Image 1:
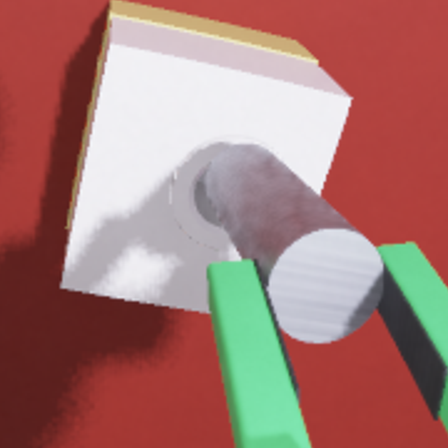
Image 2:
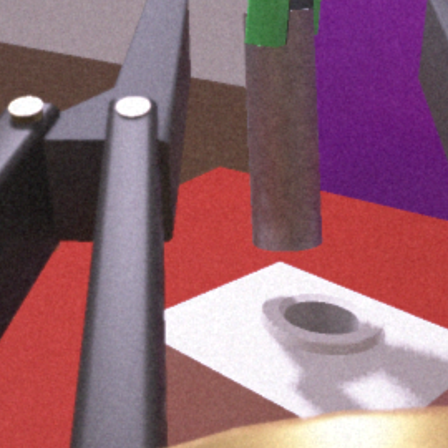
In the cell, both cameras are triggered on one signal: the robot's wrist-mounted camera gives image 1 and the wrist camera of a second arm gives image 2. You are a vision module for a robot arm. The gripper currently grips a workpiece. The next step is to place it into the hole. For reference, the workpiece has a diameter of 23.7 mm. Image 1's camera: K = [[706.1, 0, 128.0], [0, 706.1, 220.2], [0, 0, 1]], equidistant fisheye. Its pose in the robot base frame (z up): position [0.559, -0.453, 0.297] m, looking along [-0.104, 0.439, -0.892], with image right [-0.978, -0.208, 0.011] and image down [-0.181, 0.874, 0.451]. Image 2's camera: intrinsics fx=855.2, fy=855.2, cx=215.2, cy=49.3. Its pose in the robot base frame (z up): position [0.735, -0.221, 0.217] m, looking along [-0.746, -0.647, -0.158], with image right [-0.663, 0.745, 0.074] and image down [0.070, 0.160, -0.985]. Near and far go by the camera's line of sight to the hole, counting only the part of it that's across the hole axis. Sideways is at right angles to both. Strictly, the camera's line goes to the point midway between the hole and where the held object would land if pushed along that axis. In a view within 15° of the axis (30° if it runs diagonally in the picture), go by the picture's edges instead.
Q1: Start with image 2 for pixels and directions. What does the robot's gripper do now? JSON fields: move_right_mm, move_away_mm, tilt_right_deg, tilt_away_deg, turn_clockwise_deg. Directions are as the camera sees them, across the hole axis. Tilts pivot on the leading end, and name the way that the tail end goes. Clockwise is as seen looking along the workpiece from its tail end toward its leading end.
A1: {"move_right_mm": 13.9, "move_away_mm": -4.9, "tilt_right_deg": 8, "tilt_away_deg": -5, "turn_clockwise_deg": 0}
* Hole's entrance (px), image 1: (232, 197)
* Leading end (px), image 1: (244, 182)
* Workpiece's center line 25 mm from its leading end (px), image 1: (264, 206)
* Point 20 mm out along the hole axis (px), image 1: (242, 224)
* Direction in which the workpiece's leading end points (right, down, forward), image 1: [-0.05, -0.31, 0.95]
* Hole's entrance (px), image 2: (322, 312)
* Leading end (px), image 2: (287, 241)
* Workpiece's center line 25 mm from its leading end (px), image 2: (284, 168)
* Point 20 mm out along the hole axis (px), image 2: (328, 256)
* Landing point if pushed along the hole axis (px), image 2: (282, 301)
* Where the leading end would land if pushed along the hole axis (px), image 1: (234, 155)

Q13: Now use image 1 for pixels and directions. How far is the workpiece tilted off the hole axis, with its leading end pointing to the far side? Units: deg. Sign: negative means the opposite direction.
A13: 8

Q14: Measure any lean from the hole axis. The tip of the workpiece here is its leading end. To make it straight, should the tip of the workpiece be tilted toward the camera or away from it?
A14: The tip should be tilted 8° toward the camera.
